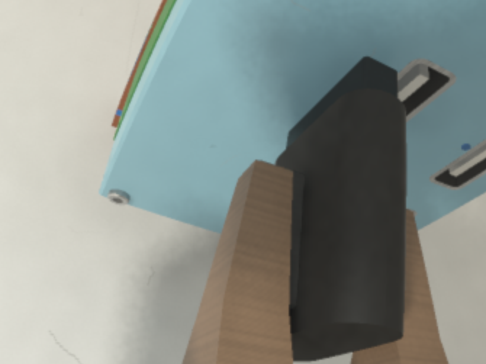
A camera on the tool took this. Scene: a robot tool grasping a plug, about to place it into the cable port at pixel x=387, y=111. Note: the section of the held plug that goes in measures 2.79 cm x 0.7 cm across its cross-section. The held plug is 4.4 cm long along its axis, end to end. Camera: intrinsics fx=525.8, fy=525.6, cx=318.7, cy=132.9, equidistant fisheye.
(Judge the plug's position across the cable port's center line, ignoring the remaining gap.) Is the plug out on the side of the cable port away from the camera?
No
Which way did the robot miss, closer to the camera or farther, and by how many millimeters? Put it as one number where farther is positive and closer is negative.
-4 mm
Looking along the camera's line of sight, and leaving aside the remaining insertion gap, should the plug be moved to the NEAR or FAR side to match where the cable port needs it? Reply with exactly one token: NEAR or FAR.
FAR
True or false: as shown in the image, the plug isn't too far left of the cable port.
False
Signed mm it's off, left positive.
9 mm
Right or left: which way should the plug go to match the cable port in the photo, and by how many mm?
Right, 9 mm
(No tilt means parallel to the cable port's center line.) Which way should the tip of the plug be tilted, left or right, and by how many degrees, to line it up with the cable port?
Left, 2 degrees
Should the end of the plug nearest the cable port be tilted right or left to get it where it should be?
left
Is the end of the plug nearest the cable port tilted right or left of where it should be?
right
